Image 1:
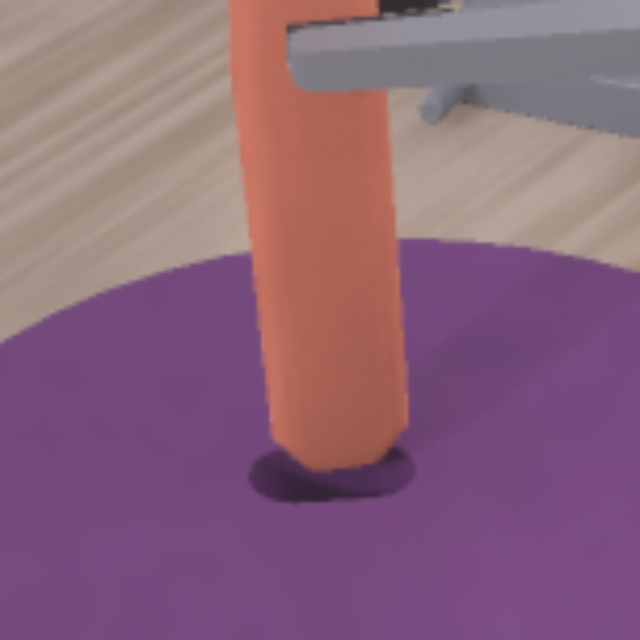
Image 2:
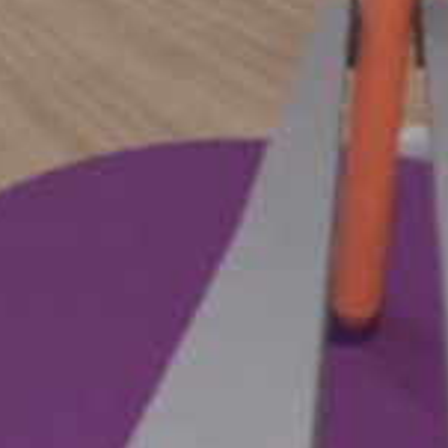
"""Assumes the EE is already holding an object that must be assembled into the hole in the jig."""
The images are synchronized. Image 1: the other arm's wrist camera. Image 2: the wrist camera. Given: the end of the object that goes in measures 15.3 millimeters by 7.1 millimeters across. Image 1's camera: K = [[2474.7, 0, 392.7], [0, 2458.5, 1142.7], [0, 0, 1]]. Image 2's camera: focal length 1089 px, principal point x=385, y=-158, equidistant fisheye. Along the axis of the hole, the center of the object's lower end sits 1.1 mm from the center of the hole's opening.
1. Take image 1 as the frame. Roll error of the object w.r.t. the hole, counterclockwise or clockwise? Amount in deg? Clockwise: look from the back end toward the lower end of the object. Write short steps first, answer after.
Across its lower end, its midline runs from x=302, y=463 to x=383, y=451
Matched to the hole, that would run from x=302, y=461 to x=384, y=452
So it's rolled about 4° counterclockwise
Answer: counterclockwise, 4°
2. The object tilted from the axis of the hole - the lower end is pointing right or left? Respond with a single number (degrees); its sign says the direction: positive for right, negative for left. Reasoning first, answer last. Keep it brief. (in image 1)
Lower end at x=343, y=457
30 mm back along its center line: x=320, y=206
If it were straight, that would be at x=336, y=210
The difference has a component of 15.4 px left
At about 9.73 px/mm, that's 15.4 / 9.73 = 1.6 mm
Its back end leans asin(1.6 / 30) = 3° that way, so its lower end points right
Answer: 3
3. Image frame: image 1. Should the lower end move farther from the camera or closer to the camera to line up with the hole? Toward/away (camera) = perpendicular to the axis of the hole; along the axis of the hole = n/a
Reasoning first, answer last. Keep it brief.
Image 1: lower end at x=343, y=457, hole at x=332, y=472
Image 2: lower end at x=353, y=309, hole at x=346, y=309
Let g be the gap along the axis, d the offset away from image 1's camera, and s the offset to the right in image 1
s ≈ 1.3 mm
In image 1 it looks 1.6 mm out along the axis: 0.82 g + 0.58 d = 1.6
In image 2 it looks 1.1 mm across the axis (right is positive): 0.99 d - 0.12 s = 1.1
Solving: g = 1.1 mm, d = 1.3 mm
Answer: closer
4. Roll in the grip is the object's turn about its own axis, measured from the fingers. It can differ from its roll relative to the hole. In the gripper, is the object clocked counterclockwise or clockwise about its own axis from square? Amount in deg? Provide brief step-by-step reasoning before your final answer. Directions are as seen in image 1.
Across its lower end, its midline runs from x=302, y=463 to x=383, y=451
Square in the fingers, that would run from x=302, y=462 to x=383, y=451
So it's rolled about 0°
Answer: 0°
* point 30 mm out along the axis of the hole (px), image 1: x=323, y=226
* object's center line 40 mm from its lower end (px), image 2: x=379, y=74
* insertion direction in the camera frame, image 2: [-0.07, 0.97, 0.23]
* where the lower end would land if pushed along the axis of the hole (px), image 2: x=353, y=315
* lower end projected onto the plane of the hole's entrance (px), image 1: x=343, y=465
